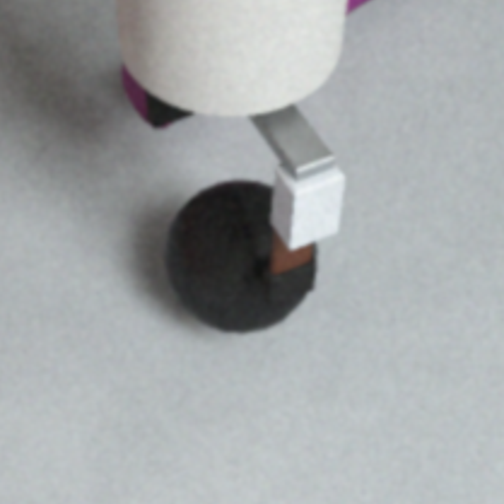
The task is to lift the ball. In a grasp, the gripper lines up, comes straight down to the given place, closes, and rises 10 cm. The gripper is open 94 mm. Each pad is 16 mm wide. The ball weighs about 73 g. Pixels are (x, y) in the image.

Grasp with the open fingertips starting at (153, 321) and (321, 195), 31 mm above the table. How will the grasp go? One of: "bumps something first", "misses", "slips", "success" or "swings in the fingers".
success
